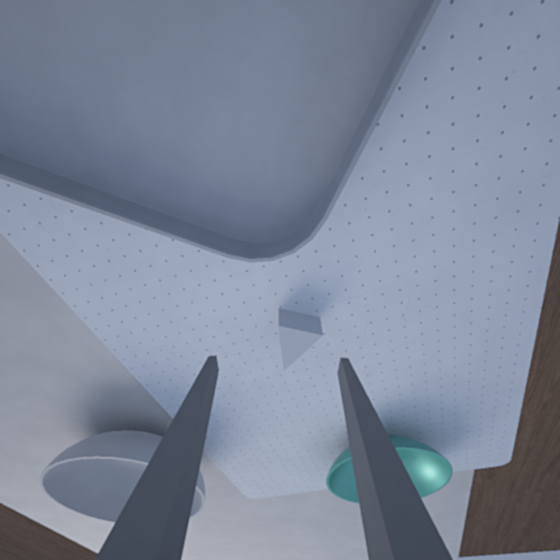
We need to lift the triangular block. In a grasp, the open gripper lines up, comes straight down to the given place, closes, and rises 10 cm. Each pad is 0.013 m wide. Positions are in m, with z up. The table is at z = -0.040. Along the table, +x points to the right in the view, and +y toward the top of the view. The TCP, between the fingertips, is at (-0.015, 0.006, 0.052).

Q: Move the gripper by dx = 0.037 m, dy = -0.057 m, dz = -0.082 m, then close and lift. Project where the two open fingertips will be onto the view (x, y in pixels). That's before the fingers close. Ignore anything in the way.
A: (287, 332) and (358, 333)

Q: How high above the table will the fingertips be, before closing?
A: 0.009 m

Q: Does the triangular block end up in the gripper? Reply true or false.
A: false

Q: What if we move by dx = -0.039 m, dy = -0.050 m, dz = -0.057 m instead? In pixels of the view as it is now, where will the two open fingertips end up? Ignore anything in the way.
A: (189, 348) and (268, 349)

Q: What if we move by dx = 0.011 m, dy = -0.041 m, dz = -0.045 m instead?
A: (251, 353) and (337, 354)
